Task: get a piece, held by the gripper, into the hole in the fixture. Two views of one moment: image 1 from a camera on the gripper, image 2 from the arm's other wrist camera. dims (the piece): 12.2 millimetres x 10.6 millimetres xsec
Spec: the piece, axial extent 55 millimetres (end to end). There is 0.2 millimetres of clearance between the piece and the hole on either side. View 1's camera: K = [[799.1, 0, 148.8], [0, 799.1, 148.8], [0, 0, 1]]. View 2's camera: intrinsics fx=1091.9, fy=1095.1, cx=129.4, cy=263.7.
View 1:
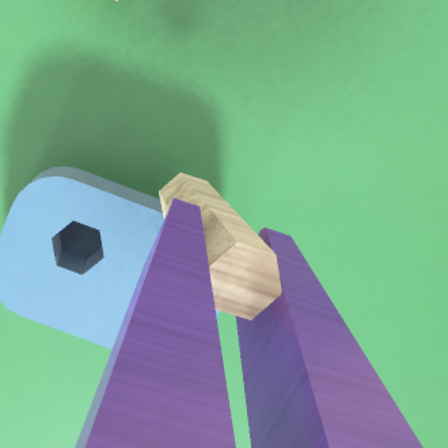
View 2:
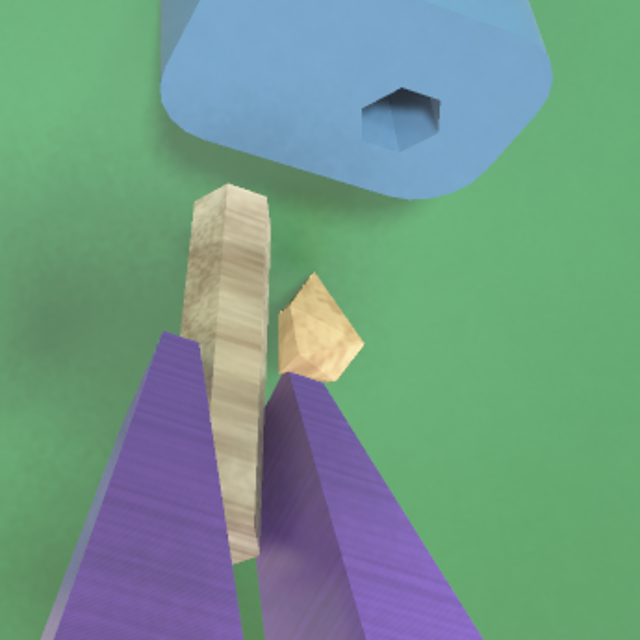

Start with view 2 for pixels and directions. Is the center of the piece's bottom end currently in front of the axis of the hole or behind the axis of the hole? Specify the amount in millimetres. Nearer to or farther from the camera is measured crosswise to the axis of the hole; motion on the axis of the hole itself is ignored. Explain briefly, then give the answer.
View 2: tip at (232, 214), hole at (400, 120)
View 1: tip at (185, 199), hole at (77, 247)
Let g be the gap along the axis, d the offset away from view 2's camera, and s the offset to the right in view 2
s ≈ -25.4 mm
In view 2 it looks 8.1 mm out along the axis: 0.69 g + 0.72 d + 0.08 s = 8.1
In view 1 it looks -16.5 mm out along the axis: 0.21 g - 0.84 d + 0.49 s = -16.5
Solving: g = 7.7 mm, d = 6.7 mm
=> 6.7 mm behind

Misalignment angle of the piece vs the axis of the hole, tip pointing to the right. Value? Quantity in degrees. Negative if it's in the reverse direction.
+4

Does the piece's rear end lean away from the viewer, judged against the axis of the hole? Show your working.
If it were straight, the piece would be seen about 47° from end-on
It's seen about 42° from end-on
Its rear end leans 47 - 42 = 5° toward the viewer, so its tip points away from the viewer
=> no
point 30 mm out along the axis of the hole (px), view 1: (67, 280)
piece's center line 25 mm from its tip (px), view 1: (207, 229)
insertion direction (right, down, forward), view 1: [-0.02, -0.08, 1.00]
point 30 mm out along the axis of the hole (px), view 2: (433, 282)
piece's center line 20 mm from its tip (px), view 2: (225, 314)
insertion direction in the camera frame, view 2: [0.02, -0.76, 0.65]
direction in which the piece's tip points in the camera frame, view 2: [0.11, -0.70, 0.70]
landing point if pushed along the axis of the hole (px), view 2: (230, 176)
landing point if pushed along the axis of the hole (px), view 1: (183, 194)
